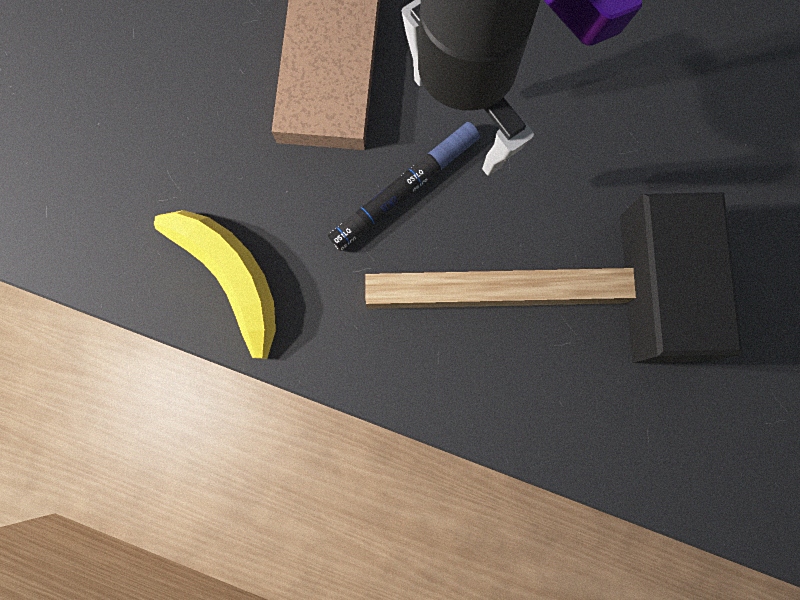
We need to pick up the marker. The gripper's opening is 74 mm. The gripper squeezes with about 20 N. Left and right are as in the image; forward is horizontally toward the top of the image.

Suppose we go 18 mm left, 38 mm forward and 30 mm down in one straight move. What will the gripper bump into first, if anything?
Nothing
